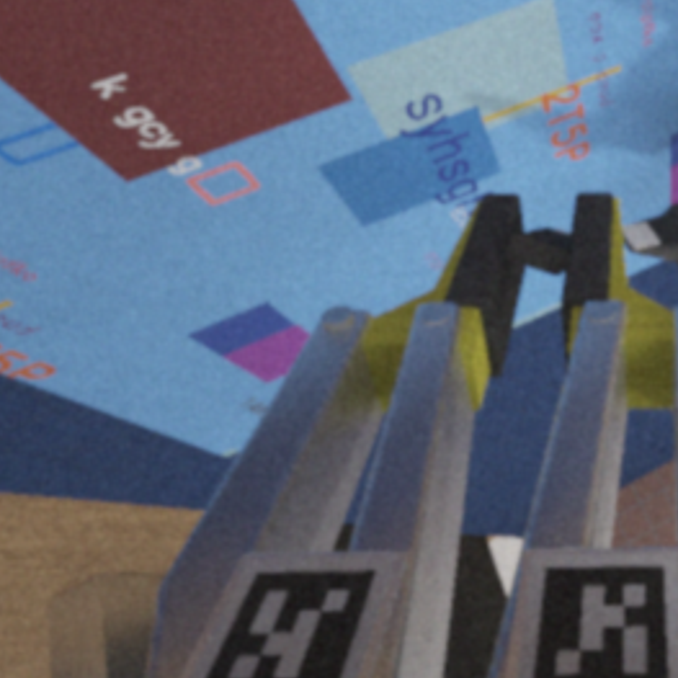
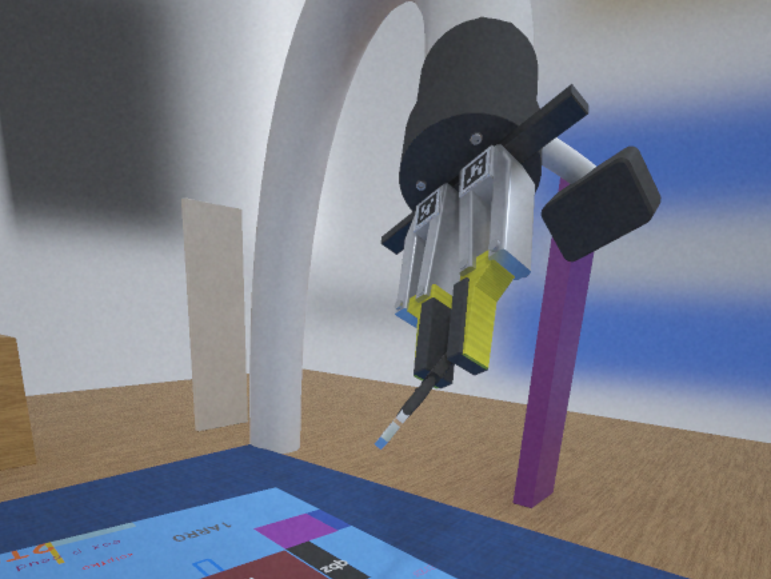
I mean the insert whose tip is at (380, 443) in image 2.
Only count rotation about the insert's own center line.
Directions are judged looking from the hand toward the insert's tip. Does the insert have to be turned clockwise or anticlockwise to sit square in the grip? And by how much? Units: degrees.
anticlockwise, 20°
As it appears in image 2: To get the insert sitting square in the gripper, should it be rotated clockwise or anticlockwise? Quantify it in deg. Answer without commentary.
clockwise, 20°
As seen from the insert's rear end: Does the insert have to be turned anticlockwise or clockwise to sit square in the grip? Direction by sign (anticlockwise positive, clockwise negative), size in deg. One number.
20
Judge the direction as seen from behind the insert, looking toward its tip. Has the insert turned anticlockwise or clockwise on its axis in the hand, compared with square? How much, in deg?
clockwise, 20°
